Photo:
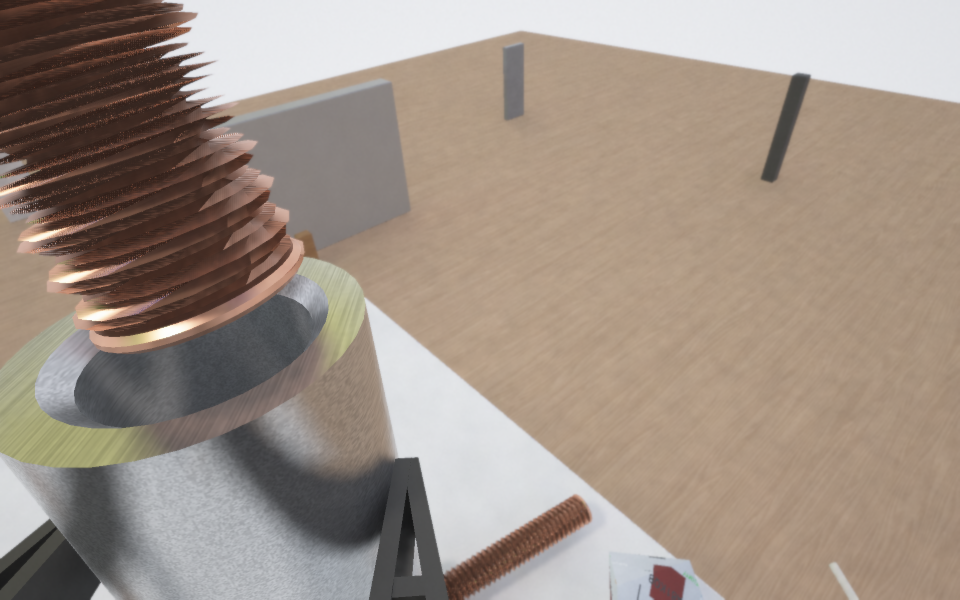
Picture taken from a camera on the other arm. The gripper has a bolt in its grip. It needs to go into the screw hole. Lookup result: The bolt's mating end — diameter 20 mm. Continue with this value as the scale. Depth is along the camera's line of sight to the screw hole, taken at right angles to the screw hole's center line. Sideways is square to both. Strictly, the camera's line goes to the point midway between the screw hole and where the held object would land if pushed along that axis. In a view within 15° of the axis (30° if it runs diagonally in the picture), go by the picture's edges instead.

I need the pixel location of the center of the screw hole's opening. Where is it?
(194, 331)

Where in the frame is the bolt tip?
(207, 294)

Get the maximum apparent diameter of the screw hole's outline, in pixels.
257 px

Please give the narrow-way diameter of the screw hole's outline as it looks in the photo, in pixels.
108 px

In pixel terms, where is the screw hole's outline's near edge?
(216, 389)

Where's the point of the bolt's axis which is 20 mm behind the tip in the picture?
(75, 71)

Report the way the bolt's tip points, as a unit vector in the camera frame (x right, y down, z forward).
[0.24, 0.84, 0.49]

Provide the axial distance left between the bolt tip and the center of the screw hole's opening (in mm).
3.4 mm

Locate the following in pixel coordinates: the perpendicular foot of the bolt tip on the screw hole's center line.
(181, 301)

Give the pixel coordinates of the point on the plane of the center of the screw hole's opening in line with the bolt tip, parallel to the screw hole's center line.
(219, 324)

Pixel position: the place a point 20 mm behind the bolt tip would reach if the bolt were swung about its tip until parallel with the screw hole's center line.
(115, 64)

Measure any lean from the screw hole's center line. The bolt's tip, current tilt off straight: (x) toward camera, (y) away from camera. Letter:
x

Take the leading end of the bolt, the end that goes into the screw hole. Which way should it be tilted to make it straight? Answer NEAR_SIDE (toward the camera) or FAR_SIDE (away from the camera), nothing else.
FAR_SIDE

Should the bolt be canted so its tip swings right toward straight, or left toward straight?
Left

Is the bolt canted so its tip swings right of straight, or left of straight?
Right
